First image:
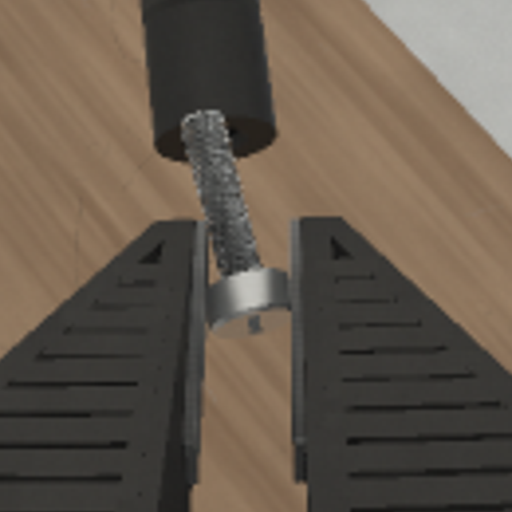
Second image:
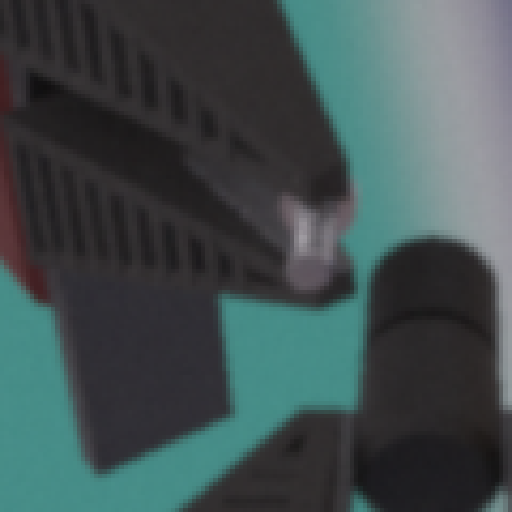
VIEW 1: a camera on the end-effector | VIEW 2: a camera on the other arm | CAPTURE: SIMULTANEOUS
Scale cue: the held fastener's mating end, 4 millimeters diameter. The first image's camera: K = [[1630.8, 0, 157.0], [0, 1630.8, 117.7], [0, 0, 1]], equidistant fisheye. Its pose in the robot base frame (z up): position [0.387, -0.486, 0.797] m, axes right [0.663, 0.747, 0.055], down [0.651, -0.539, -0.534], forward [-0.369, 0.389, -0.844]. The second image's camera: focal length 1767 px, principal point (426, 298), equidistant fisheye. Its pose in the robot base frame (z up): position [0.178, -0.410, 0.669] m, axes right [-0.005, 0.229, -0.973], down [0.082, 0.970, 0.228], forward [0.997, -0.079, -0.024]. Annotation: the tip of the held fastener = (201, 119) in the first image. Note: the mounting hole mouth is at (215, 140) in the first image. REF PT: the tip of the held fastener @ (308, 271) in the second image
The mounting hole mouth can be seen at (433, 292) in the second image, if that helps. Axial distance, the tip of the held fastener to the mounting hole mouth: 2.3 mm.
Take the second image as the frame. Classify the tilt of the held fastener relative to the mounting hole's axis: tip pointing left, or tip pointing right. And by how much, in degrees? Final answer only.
0°

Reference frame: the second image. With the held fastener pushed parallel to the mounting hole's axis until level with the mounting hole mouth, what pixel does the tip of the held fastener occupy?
(306, 285)

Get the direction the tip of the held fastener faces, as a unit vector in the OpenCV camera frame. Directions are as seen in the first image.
[-0.22, -0.89, 0.41]

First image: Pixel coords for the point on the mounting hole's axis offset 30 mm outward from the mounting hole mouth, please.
(250, 449)

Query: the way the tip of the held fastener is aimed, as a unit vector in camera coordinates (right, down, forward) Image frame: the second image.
[0.00, 0.41, -0.91]

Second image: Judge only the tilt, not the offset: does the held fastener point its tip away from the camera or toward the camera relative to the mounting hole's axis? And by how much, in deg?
toward, 8°

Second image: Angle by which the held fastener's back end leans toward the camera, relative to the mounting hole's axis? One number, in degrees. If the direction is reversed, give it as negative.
-8

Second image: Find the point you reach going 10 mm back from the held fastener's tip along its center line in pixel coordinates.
(315, 230)

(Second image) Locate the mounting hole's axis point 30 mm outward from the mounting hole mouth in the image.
(437, 140)

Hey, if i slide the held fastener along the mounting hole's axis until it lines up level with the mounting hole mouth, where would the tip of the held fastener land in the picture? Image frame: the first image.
(198, 95)

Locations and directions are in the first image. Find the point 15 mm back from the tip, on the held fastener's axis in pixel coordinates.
(242, 276)

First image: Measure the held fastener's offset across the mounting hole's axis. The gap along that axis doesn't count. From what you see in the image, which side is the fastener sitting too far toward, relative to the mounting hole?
The left

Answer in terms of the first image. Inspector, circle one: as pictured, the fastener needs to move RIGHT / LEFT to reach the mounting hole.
Right
